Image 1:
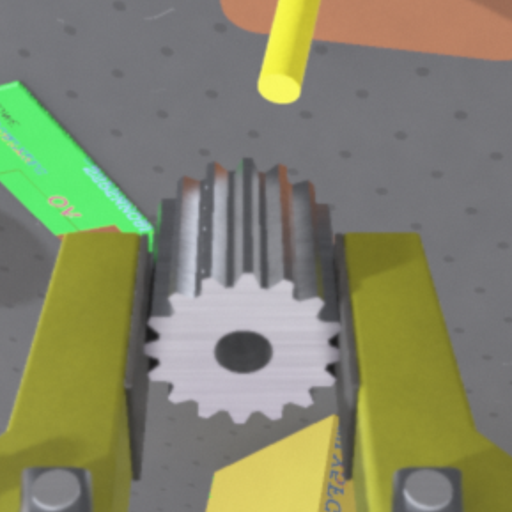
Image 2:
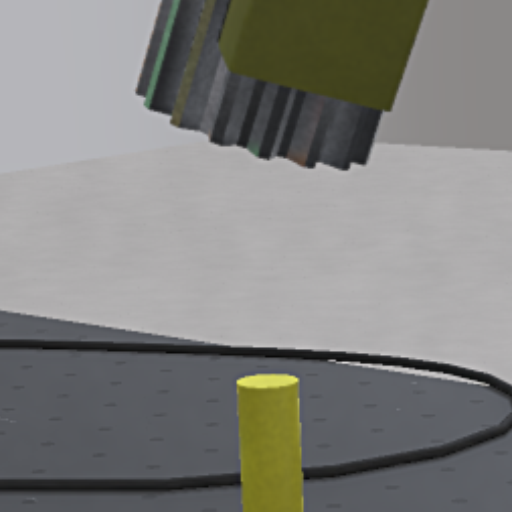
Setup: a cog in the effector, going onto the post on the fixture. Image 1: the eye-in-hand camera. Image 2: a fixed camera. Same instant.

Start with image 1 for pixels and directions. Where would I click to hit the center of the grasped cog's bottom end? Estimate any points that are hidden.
(243, 231)

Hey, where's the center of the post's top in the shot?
(279, 88)

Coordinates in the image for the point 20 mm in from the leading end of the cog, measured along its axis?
(243, 330)

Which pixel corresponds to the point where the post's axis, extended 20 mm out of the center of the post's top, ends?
(254, 193)

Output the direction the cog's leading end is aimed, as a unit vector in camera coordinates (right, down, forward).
[0.00, -0.59, 0.81]

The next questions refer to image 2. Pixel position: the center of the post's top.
(267, 380)

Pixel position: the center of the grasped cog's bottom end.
(253, 123)

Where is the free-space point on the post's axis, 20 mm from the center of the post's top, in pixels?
(259, 187)

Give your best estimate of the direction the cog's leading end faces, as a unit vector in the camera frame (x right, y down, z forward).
[-0.26, 0.90, 0.34]

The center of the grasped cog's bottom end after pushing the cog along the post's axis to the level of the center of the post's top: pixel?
(264, 380)

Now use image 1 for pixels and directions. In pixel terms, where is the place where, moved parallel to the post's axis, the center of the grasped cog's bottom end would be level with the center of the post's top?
(277, 89)

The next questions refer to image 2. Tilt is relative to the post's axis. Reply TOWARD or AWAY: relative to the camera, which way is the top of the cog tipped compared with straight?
TOWARD

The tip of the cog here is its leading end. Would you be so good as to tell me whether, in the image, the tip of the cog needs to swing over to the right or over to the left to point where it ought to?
It needs to swing 19° over to the right.
